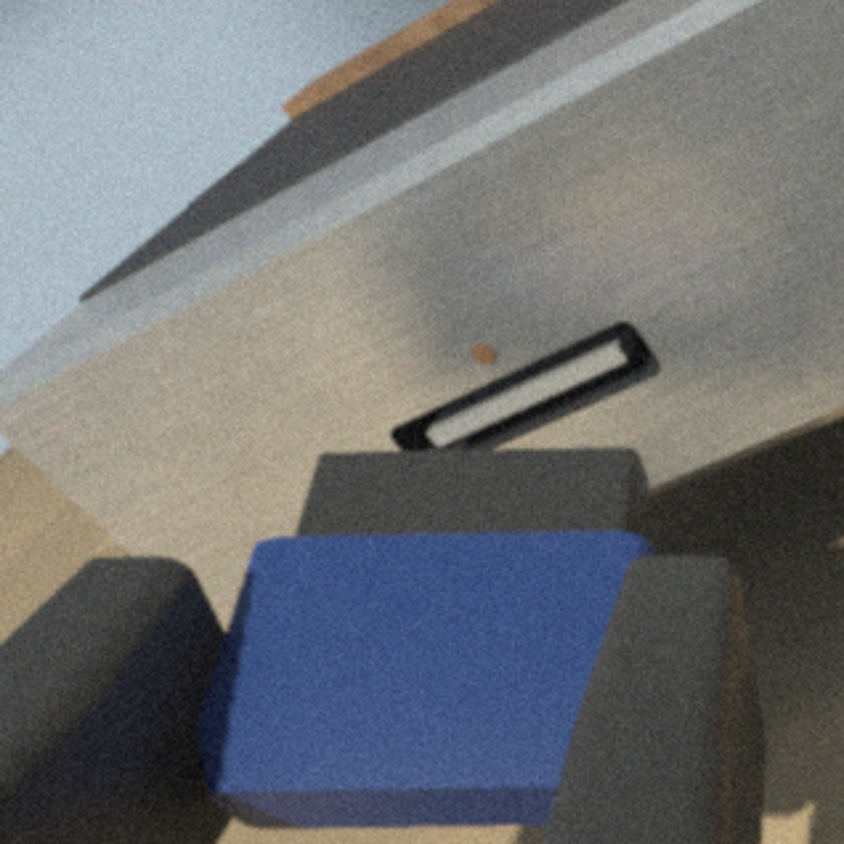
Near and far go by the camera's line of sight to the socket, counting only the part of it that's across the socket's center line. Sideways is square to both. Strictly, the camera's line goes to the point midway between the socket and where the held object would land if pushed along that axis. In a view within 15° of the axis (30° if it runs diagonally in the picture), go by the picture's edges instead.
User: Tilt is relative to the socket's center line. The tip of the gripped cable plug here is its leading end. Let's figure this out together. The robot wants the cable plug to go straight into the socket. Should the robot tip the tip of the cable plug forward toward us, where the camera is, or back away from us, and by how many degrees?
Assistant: Back away from us, 15 degrees.

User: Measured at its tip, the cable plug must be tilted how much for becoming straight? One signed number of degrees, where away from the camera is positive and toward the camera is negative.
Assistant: +15°

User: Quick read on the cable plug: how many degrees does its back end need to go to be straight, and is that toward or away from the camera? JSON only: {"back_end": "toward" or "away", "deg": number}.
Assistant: {"back_end": "toward", "deg": 15}

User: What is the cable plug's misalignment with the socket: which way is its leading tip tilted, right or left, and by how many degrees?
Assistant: Left, 12 degrees

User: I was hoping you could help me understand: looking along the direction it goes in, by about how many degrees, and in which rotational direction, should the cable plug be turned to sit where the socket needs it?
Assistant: 24° counterclockwise

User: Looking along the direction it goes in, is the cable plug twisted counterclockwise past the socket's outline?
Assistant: No.
